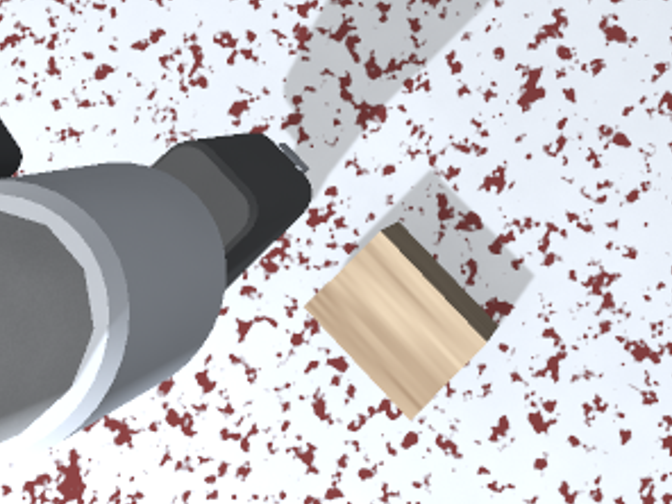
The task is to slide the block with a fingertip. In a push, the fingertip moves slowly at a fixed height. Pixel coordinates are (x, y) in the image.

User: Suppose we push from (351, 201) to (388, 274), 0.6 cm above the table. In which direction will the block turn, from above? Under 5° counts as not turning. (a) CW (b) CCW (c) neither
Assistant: c
